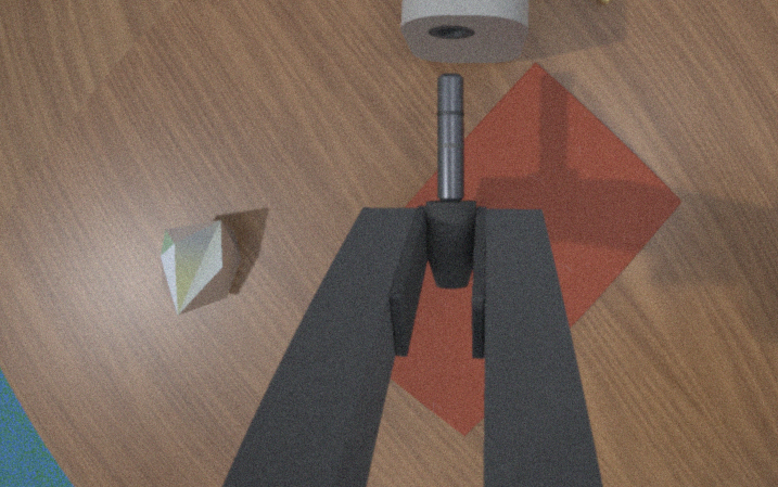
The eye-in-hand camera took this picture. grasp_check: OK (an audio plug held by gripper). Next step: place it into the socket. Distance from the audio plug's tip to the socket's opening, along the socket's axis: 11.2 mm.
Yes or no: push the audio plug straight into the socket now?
No. Move the audio plug 2.1 mm to the far side. Then slide it straight in.
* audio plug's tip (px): (450, 74)
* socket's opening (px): (451, 32)
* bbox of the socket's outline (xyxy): [437, 28, 465, 36]
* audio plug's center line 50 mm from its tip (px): (452, 284)
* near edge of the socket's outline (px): (451, 28)
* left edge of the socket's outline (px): (437, 32)
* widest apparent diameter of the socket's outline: 29 px
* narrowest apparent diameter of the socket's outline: 8 px
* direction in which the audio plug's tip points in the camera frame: [0.00, -0.99, -0.13]
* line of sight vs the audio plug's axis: 79 degrees
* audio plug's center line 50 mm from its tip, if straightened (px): (448, 285)
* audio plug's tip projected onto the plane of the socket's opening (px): (451, 29)
